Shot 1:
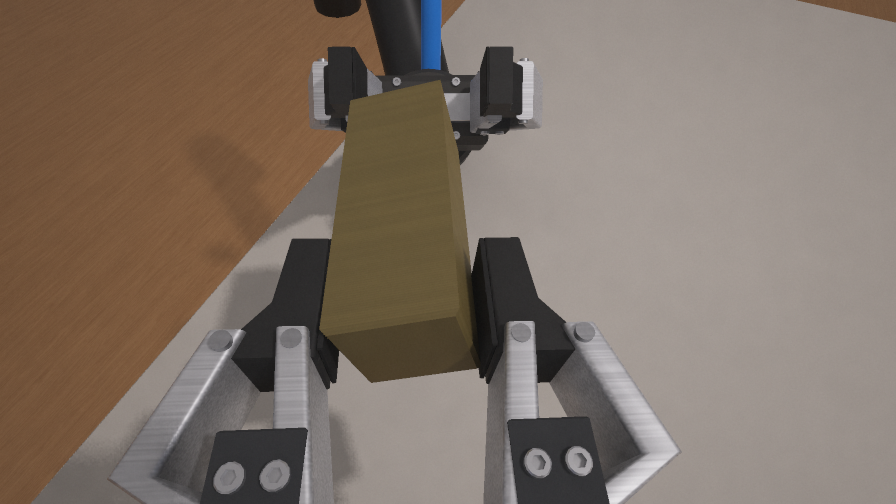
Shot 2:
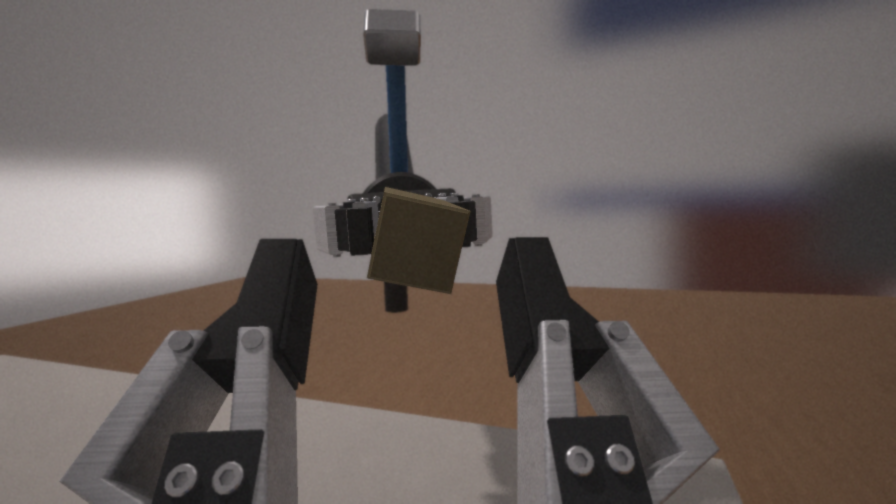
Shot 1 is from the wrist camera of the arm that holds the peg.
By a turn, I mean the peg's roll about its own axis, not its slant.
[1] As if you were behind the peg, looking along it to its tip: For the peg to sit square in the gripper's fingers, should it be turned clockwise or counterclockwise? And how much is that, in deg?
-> 15.8° clockwise

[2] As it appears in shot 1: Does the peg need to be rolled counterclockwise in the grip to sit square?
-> No

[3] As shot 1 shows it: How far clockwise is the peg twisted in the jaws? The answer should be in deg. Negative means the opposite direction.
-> -15.8
